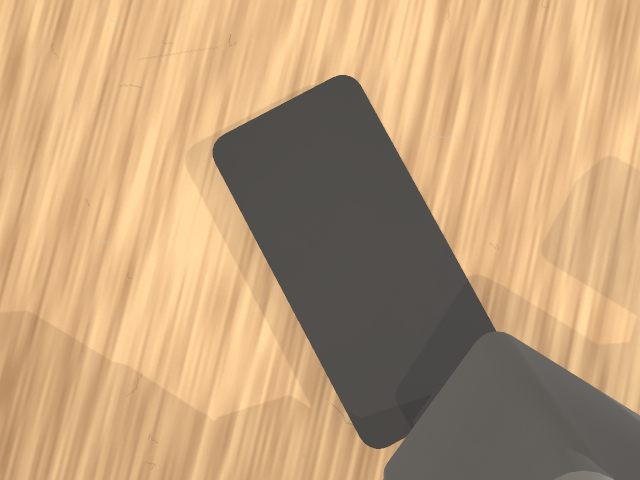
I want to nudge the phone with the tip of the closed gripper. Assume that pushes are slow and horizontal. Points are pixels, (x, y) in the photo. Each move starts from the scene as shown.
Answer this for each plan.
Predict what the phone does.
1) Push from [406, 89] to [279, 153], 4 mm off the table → It slides, and turns counterclockwise by about 30° (seen from above).
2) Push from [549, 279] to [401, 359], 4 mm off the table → It slides, and turns clockwise by about 30° (seen from above).
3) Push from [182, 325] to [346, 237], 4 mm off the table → It slides, and turns clockwise by about 10° (seen from above).
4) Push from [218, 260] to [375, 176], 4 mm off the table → It slides, and turns clockwise by about 40° (seen from above).
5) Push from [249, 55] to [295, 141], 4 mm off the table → It slides along with almost no turn.
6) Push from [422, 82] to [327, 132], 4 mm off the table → It slides, and turns counterclockwise by about 20° (seen from above).
